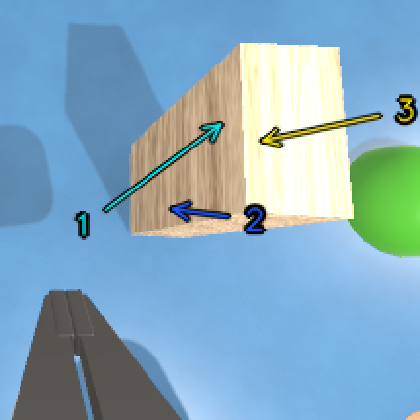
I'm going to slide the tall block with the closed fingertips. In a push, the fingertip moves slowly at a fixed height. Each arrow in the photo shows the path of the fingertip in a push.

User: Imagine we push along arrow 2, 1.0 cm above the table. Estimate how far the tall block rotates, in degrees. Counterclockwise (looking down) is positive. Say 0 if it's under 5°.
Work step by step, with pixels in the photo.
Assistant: The push goes from (227, 216) to (173, 209).
In the photo, it goes mostly left.
The center of mass is at (203, 169). Projected to the push's height, it's at (161, 188).
The push's line passes below the center of mass.
Pushing left, below the center of mass, turns it clockwise.
Answer: -28
